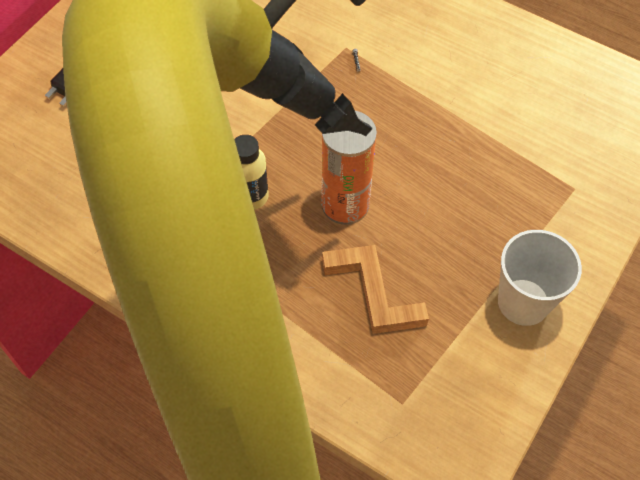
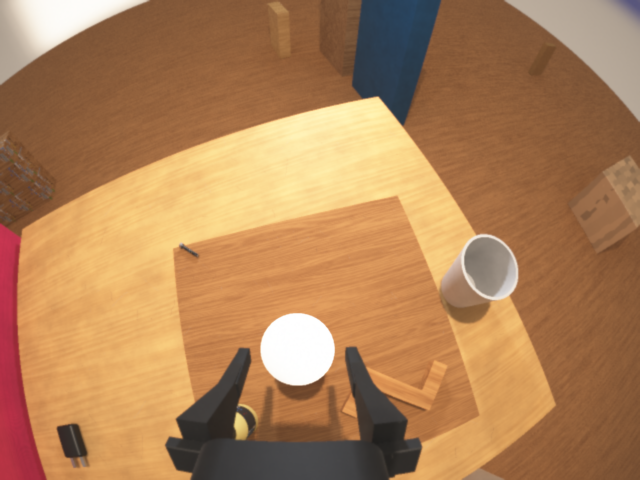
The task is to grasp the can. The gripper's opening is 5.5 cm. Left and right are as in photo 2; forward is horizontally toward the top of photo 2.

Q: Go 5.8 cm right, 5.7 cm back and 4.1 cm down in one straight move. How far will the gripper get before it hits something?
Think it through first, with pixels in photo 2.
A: Path of the gripper's tip: [297, 355] to [383, 432]
Height above the table: 17.7 cm to 13.7 cm
Nothing is in the way.
Answer: All the way
